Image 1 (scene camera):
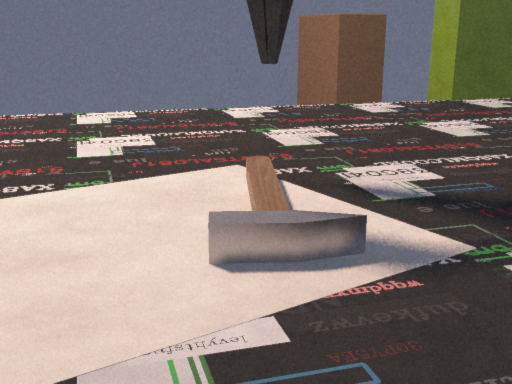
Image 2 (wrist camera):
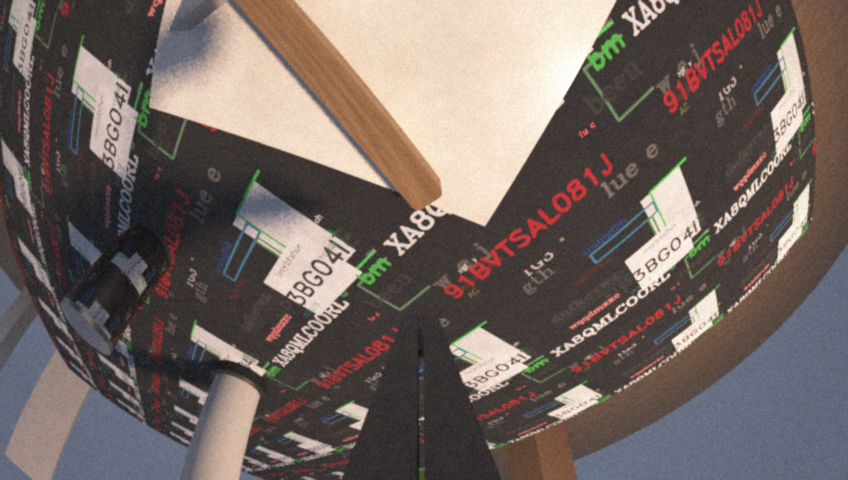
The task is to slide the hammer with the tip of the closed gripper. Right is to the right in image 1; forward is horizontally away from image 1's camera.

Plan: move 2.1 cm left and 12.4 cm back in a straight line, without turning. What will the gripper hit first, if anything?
Nothing
